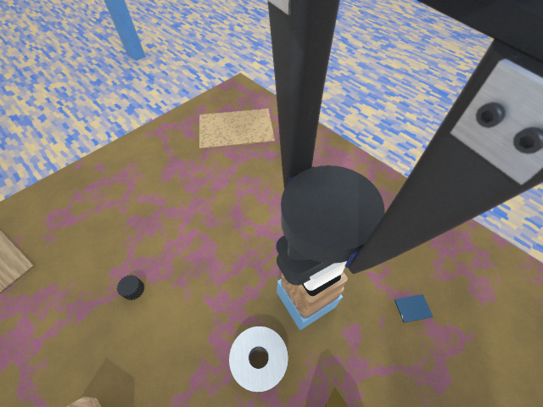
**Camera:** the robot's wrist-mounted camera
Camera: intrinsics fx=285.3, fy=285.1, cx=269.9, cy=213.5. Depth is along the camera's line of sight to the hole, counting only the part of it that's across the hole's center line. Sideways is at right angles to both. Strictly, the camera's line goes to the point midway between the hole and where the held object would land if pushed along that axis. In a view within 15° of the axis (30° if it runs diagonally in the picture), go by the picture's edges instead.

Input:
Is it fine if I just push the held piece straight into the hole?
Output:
Not yet. Roll the held piece 2° counterclockwise, as seen from its top. Move the held piece 2.1 mm right and 4.8 mm away from the camera. Then push it straight in.

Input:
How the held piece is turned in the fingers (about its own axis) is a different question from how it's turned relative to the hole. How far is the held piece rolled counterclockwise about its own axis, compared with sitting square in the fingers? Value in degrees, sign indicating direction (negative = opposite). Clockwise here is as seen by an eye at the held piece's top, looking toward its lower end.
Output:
-3
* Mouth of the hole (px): (315, 271)
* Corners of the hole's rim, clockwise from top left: (288, 265), (319, 247), (343, 278), (311, 298)
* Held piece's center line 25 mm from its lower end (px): (318, 251)
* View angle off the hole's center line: 23°
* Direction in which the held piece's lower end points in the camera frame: [0.03, 0.53, 0.85]
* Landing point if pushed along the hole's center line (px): (311, 275)
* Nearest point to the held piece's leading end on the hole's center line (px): (319, 260)
